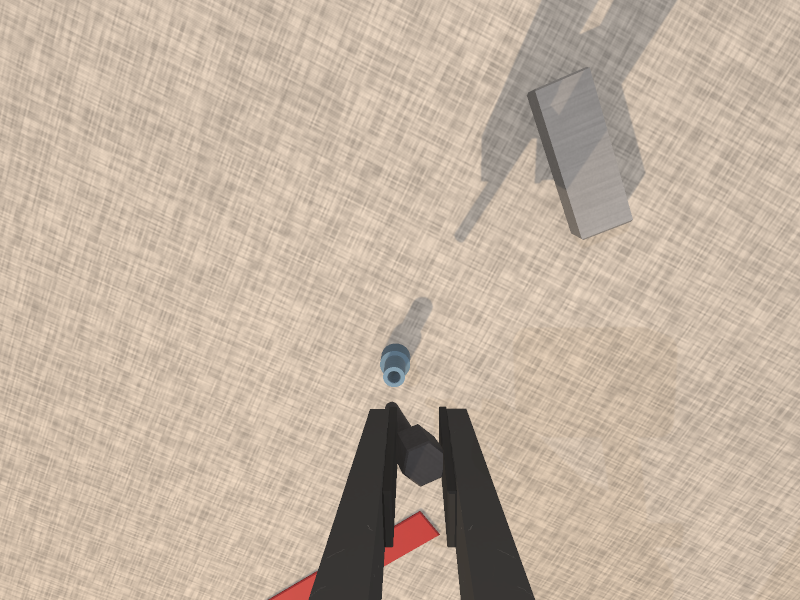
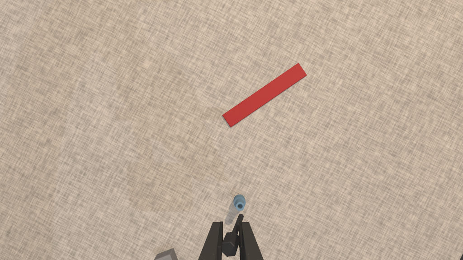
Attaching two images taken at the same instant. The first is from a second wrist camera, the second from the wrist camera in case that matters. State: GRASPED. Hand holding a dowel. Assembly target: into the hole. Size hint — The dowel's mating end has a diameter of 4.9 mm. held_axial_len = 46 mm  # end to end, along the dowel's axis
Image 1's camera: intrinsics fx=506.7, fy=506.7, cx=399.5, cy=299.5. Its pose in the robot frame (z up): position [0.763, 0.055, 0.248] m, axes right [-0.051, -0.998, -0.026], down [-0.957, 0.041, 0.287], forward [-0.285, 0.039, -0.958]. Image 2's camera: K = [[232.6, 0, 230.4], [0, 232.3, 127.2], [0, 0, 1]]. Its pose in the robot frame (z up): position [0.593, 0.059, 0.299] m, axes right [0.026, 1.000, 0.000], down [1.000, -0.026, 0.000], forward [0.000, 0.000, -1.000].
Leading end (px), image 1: (391, 408)
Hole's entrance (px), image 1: (394, 377)
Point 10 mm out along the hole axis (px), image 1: (393, 388)
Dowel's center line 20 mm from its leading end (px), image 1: (403, 428)
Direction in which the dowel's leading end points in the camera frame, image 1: [-0.21, -0.12, 0.97]
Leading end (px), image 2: (241, 216)
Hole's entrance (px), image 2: (240, 206)
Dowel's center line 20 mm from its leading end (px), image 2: (236, 228)
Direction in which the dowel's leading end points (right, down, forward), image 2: [0.24, -0.16, 0.96]
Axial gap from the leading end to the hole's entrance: 26 mm
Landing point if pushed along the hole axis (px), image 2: (240, 206)
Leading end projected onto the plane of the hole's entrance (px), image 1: (394, 376)

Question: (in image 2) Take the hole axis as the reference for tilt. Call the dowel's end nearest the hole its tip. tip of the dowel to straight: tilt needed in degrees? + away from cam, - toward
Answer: +7.8°

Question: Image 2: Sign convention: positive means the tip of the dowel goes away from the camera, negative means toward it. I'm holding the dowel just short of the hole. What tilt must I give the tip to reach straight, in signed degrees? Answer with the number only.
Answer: 7.8

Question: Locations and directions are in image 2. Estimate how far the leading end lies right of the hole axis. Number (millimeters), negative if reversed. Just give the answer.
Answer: 0

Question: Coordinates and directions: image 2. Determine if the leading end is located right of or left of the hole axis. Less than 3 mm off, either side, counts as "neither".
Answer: neither
